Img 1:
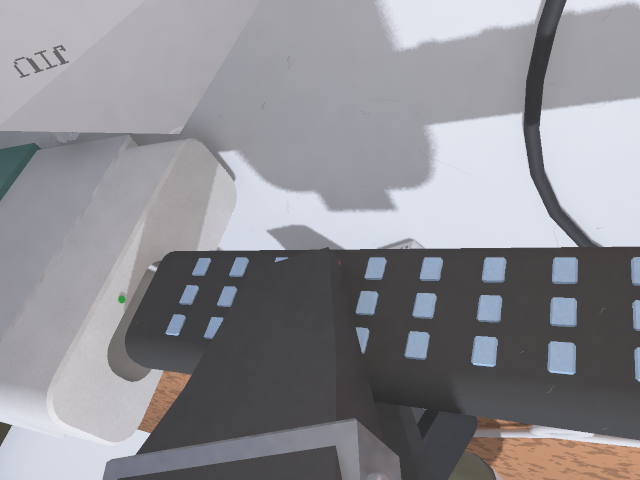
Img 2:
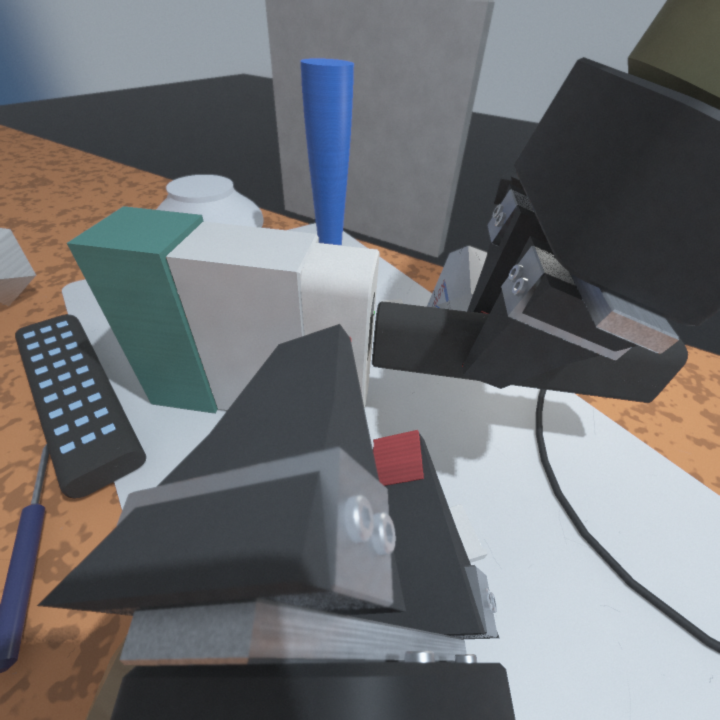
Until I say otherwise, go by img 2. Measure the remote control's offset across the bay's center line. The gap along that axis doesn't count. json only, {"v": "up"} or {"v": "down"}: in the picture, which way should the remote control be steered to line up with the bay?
{"v": "up"}
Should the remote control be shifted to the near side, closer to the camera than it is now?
Yes
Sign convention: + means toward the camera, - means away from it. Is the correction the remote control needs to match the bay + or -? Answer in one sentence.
The correction is +.
